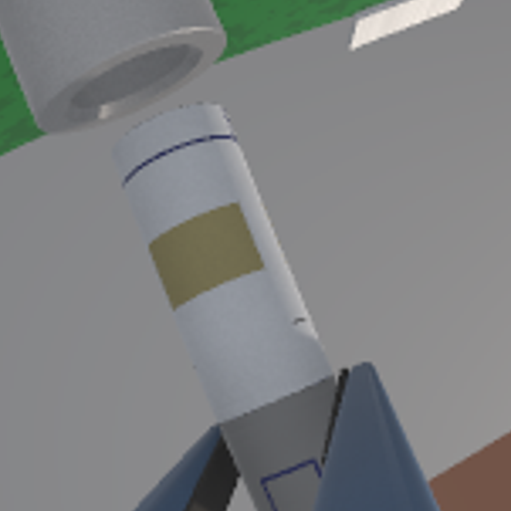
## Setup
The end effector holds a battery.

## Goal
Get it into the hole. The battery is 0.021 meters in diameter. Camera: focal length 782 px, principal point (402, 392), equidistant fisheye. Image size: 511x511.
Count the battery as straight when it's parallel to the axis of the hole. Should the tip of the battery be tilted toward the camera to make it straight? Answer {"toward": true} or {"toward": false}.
{"toward": true}
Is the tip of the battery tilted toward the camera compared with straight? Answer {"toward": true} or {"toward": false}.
{"toward": false}
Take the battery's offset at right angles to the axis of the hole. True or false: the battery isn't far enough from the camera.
False
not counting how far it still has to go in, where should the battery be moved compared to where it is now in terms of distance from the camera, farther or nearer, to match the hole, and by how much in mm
nearer, 5.2 mm
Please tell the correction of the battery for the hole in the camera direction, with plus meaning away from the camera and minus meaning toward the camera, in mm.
-5.2 mm
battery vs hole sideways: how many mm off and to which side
2.0 mm, right
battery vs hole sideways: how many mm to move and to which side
2.0 mm, left
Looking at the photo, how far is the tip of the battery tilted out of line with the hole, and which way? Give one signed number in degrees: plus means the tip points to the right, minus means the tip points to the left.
3°
